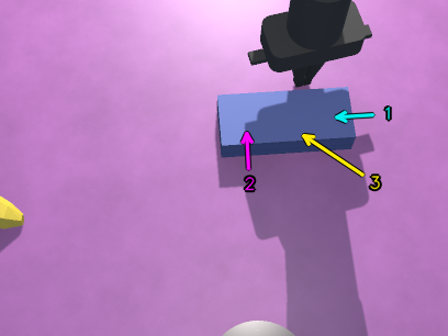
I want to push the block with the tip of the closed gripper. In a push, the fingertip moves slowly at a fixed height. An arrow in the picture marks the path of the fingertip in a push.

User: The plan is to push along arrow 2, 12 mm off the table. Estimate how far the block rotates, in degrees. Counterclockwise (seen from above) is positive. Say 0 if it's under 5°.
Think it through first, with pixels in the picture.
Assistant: The push goes from (248, 168) to (246, 133).
In the picture, it goes mostly up.
The center of mass is at (284, 122).
The push's line passes left of the center of mass.
Pushing up, left of the center of mass, turns it clockwise.
Answer: -18
